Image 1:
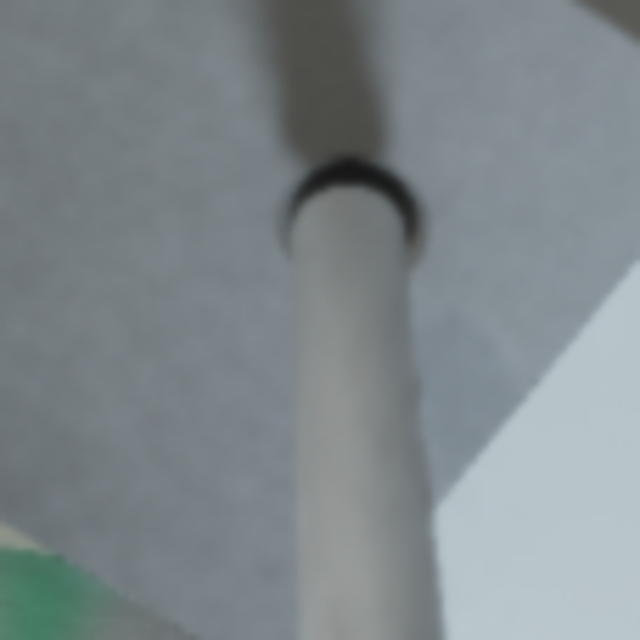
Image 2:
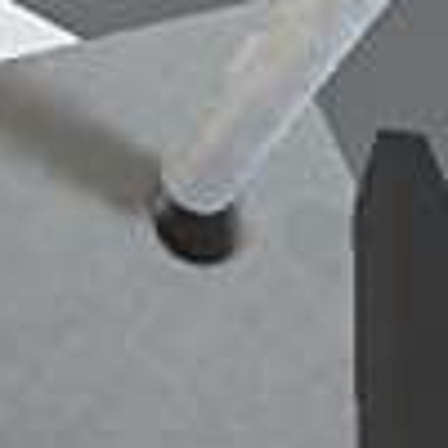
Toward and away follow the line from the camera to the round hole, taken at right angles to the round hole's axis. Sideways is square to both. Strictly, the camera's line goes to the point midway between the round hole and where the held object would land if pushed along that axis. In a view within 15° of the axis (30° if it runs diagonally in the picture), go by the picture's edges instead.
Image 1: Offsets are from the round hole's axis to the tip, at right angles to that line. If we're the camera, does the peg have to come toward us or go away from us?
away from us

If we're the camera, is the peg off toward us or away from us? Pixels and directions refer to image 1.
toward us

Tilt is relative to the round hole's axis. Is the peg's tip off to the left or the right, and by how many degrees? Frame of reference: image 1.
The left, 8°
